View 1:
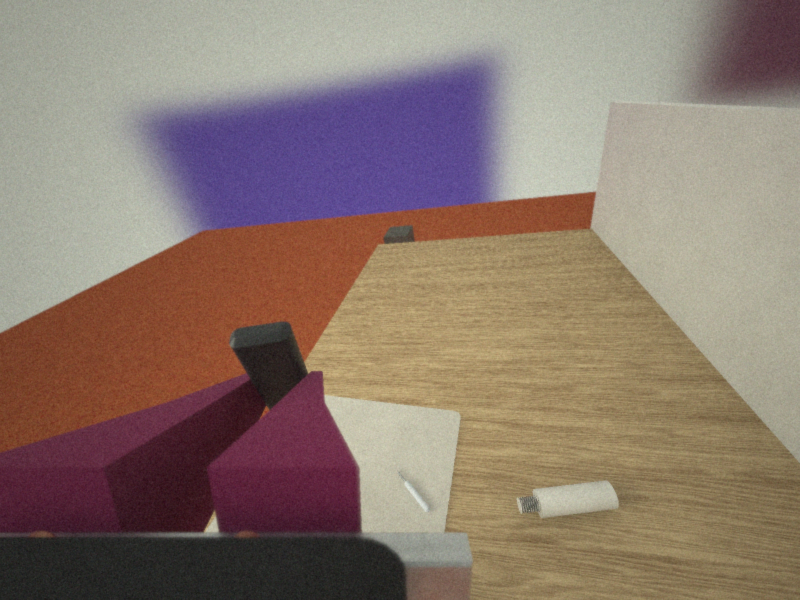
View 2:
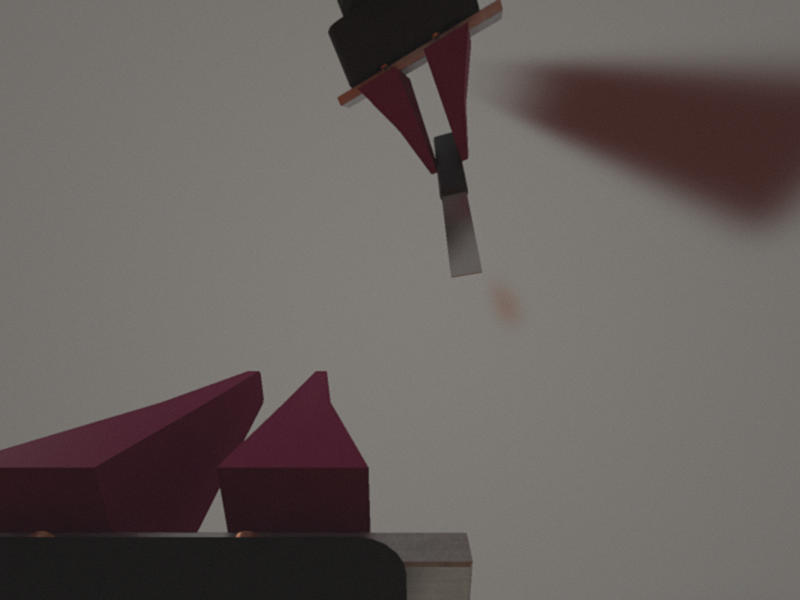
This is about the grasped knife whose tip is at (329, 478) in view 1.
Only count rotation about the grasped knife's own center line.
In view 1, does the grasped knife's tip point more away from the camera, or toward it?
away
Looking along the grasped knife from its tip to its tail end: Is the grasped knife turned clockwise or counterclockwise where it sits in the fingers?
clockwise
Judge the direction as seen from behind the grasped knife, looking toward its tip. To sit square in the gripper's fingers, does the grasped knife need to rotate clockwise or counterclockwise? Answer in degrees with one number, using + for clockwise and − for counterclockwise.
+11.8
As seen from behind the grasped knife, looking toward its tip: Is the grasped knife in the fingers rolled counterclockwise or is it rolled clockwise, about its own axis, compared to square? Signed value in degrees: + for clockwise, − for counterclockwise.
-11.8
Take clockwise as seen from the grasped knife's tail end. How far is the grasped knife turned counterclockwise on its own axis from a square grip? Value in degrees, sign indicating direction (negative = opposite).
+11.8
